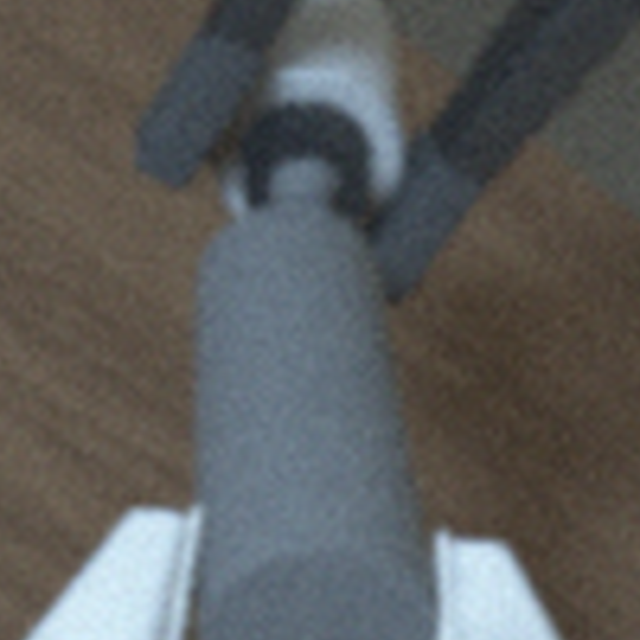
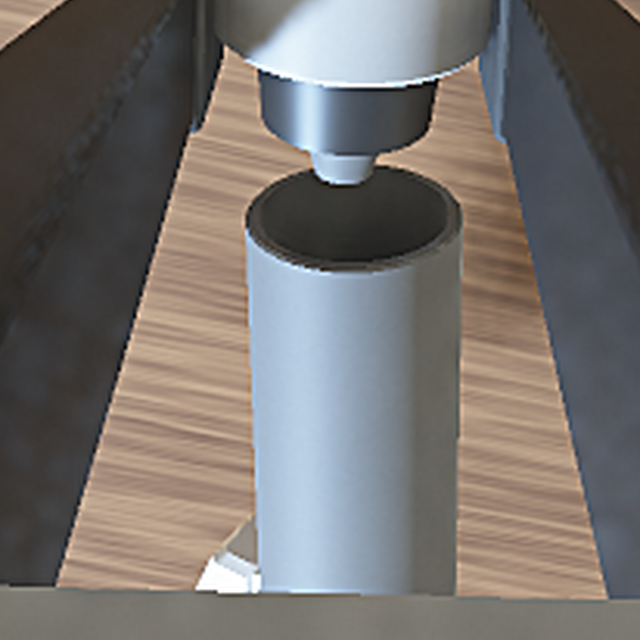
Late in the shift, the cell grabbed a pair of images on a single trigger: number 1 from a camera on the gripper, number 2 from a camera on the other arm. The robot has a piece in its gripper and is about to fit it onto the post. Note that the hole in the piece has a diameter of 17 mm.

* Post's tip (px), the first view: (304, 211)
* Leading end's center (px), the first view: (287, 283)
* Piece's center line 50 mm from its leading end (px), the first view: (316, 604)
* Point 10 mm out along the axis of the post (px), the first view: (303, 256)
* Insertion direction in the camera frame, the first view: [-0.03, -0.71, 0.71]
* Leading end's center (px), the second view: (354, 212)
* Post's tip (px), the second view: (343, 170)
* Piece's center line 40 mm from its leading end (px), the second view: (357, 572)
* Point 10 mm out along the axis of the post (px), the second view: (337, 272)
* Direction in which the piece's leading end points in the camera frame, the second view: [0.00, -0.93, -0.36]
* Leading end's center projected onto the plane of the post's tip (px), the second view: (358, 142)
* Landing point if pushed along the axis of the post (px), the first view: (289, 251)
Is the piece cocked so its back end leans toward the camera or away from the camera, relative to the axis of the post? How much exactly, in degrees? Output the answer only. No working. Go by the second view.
Toward, 1°
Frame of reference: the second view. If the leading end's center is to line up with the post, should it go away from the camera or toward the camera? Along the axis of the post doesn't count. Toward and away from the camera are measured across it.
Toward
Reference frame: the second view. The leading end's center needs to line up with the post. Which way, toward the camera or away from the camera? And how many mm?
Toward, 5.2 mm
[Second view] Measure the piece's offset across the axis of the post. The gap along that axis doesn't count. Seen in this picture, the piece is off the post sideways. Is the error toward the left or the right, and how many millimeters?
Toward the right, 1.2 mm
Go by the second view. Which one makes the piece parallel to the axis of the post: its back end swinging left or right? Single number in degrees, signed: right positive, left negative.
-4
